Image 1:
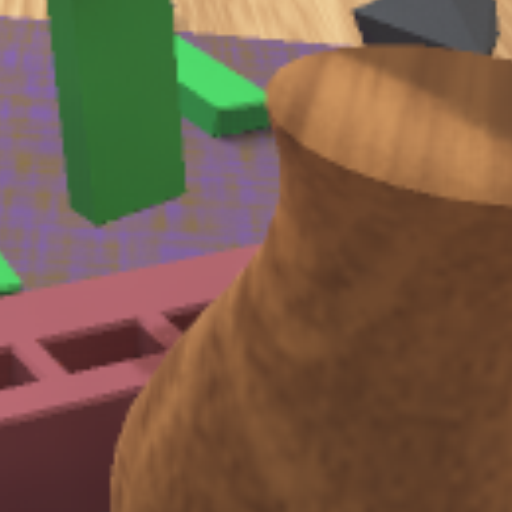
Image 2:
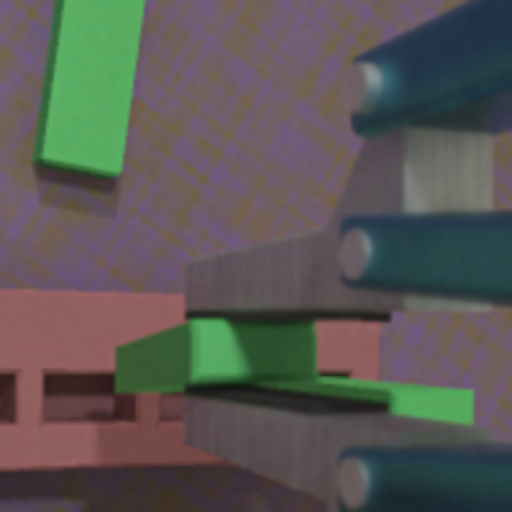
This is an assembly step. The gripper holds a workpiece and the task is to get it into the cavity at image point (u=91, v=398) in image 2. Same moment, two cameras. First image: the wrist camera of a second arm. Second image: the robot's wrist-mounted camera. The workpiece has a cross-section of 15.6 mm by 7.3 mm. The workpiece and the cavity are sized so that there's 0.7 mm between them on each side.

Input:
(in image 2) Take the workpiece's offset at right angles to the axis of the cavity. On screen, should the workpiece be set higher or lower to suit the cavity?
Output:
lower
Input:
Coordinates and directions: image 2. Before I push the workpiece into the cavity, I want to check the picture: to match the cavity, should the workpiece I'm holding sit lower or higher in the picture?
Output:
lower
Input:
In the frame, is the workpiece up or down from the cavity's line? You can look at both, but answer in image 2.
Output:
It's up from the line in the frame.
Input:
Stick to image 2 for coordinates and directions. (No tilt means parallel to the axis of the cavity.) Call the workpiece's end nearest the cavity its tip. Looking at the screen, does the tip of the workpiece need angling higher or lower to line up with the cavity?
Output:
Higher
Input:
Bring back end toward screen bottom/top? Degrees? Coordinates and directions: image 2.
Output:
Toward screen bottom, 4°
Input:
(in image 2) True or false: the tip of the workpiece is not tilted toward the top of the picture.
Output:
True
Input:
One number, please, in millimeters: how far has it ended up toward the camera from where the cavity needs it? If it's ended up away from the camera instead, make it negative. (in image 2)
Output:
-4.3 mm
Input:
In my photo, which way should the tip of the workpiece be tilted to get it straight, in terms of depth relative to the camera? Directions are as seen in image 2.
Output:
Toward the camera
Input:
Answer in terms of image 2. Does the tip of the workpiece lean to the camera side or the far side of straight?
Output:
It leans to the far side, by 10°.
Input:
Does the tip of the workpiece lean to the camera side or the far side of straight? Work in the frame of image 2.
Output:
It leans to the far side, by 10°.
